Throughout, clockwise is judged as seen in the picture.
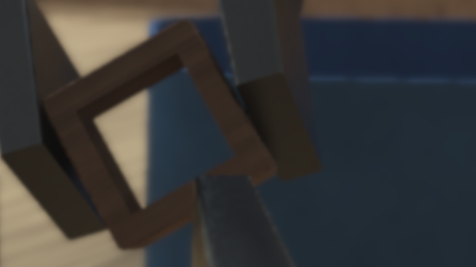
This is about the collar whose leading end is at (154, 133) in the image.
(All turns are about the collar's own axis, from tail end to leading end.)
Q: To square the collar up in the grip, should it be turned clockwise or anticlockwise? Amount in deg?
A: Clockwise, 13.7°
